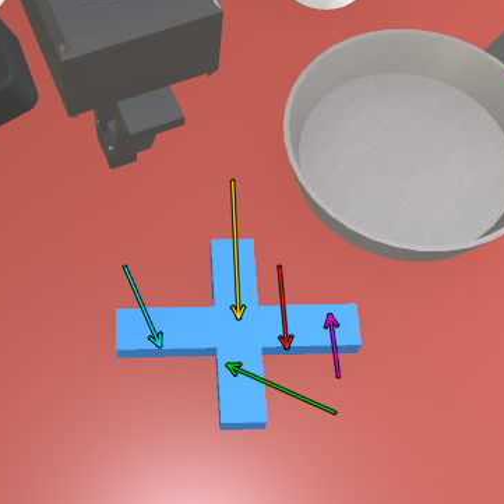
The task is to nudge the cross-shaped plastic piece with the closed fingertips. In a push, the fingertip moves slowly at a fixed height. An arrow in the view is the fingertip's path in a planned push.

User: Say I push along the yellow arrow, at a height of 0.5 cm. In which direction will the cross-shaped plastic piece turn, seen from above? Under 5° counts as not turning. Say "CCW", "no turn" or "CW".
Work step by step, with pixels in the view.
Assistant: The push goes from [232, 180] to [238, 317].
In the view, it goes mostly down.
The center of mass is at [236, 330].
The push's line passes through the center of mass.
Pushing down, through the center of mass, slides it with almost no turn.
Answer: no turn
